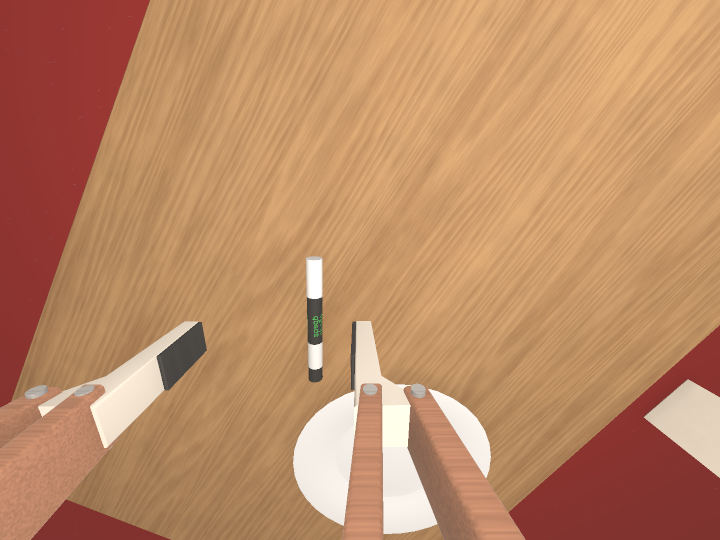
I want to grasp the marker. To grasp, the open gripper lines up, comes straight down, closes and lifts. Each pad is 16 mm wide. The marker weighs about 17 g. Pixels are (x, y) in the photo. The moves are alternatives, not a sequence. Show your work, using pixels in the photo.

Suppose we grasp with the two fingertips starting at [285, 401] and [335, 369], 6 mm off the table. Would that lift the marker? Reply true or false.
Way in: clear.
The fingers overlap it by 10 mm from their tips.
They only catch its edge, so the first finger pushes it aside.
Answer: false

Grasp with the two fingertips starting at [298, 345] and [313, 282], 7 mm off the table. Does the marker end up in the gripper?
Way in: a finger hits the marker at [313, 284].
Answer: No

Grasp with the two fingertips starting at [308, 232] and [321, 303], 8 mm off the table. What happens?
Way in: a finger hits the marker at [313, 308].
Answer: A finger hits the marker on the way in.
